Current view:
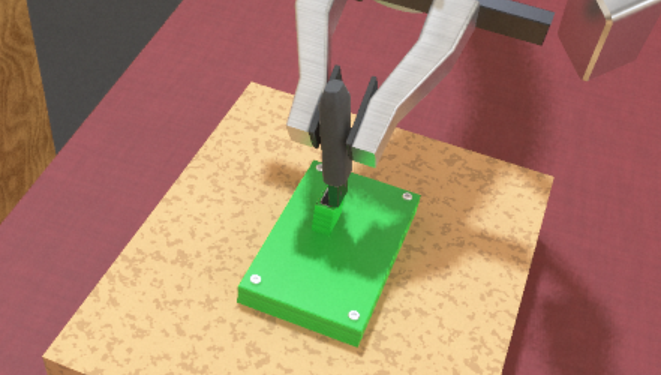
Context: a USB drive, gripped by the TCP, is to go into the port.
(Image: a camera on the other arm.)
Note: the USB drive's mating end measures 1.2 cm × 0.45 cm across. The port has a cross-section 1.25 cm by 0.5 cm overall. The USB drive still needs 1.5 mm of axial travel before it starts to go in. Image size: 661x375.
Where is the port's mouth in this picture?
(330, 195)
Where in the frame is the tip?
(338, 198)
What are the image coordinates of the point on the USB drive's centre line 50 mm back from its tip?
(334, 95)
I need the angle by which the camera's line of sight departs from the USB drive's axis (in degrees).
51°
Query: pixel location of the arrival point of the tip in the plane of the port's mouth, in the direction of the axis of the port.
(337, 201)
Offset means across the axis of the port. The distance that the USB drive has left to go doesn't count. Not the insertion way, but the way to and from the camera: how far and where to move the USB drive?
2.6 mm farther from the camera
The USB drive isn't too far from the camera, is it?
No, it isn't.
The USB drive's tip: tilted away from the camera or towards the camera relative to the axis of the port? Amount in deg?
towards, 3°
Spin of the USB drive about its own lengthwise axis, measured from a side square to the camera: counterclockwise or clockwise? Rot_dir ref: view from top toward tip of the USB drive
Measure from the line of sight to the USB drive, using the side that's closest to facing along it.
clockwise
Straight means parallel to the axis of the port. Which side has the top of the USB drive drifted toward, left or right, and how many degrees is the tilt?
Left, 10°
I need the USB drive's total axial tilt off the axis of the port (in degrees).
10°
